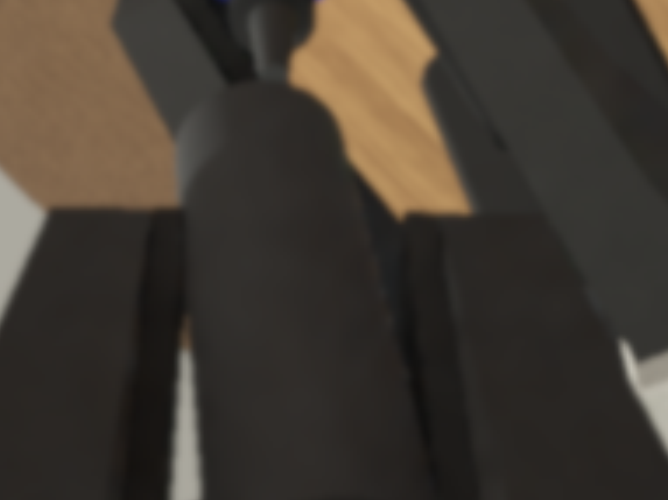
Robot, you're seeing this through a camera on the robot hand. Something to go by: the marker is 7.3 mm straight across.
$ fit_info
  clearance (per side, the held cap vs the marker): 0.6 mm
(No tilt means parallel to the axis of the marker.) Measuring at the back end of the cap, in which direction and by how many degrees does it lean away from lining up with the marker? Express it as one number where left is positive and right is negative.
-5°
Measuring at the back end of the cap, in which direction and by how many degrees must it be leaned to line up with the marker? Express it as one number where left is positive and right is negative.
+5°
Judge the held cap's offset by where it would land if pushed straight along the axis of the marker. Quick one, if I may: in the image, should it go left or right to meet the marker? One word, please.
right
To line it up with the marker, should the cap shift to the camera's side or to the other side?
the other side
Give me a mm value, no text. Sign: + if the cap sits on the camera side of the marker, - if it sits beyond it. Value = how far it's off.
1
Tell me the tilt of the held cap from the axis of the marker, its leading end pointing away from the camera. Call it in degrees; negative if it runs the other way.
4
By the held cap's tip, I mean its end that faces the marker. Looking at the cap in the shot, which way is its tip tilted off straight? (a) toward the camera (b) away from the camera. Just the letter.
b
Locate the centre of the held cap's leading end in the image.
(259, 149)
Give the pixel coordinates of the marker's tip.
(274, 77)
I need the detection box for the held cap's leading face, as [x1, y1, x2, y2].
[174, 77, 343, 217]
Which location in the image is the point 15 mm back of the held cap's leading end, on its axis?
(284, 301)
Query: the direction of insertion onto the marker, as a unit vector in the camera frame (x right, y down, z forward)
[0.04, -0.56, 0.83]
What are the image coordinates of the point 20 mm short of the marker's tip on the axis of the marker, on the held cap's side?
(280, 273)
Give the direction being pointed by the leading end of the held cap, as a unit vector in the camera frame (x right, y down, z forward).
[-0.04, -0.50, 0.86]
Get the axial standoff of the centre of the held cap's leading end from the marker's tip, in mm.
9 mm
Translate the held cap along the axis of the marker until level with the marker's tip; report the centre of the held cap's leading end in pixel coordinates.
(258, 69)
